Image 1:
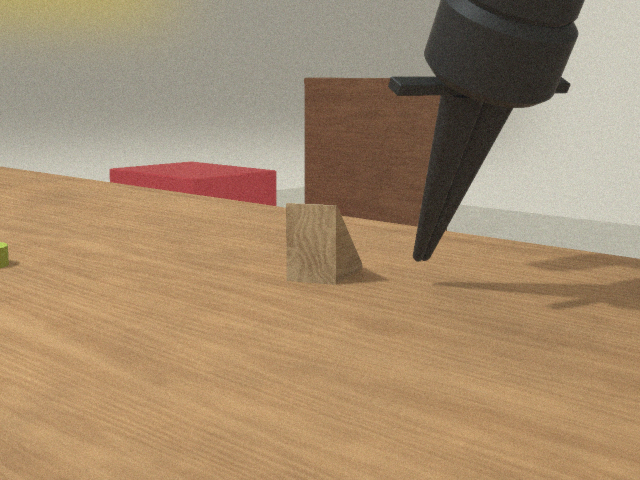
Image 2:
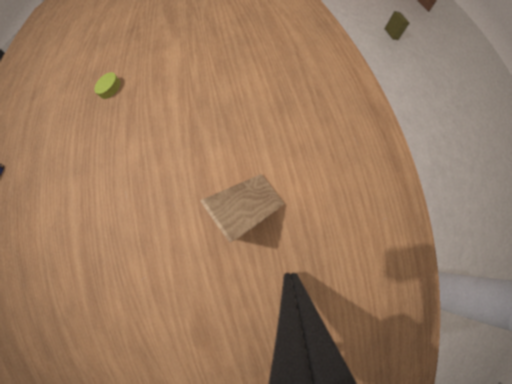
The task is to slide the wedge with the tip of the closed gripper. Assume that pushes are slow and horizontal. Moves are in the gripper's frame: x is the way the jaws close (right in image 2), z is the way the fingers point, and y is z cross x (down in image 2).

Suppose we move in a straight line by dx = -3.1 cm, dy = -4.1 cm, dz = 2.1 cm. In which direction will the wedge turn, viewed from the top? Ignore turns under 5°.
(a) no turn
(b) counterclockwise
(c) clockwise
b
